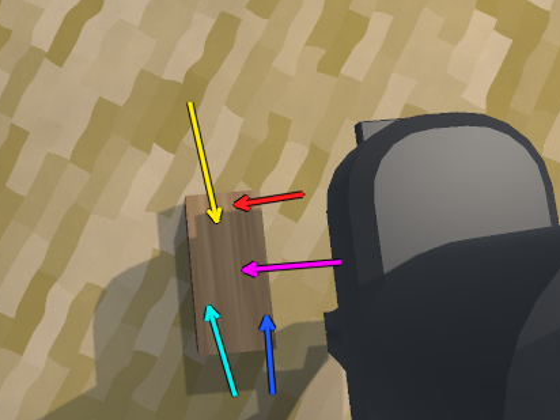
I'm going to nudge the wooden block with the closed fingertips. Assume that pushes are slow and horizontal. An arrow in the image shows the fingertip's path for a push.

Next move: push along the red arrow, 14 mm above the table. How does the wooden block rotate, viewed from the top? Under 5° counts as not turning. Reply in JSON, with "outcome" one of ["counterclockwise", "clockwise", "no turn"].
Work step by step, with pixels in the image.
The push goes from [301, 194] to [236, 204].
In the image, it goes mostly left.
The center of mass is at [227, 271].
The push's line passes above the center of mass.
Pushing left, above the center of mass, turns it counterclockwise.
Answer: {"outcome": "counterclockwise"}
